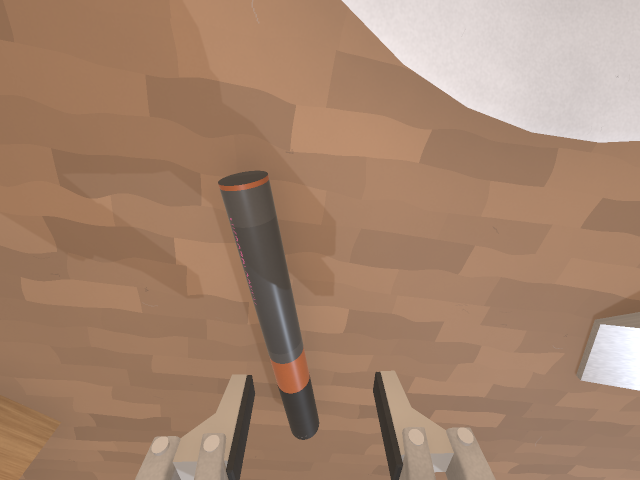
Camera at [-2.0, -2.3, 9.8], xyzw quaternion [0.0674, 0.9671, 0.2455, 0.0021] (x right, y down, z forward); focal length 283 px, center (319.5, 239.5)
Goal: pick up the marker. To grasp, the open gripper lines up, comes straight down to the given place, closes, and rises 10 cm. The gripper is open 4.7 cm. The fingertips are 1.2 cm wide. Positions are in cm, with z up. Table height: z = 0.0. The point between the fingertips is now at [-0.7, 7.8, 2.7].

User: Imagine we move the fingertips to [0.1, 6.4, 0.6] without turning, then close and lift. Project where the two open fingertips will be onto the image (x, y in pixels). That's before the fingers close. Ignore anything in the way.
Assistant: [237, 319] and [345, 317]

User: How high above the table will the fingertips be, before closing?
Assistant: 0.6 cm

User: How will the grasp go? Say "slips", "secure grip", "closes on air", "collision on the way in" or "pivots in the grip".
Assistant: secure grip

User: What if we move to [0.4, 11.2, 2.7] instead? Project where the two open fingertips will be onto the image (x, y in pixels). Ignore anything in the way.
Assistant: [247, 434] and [351, 430]
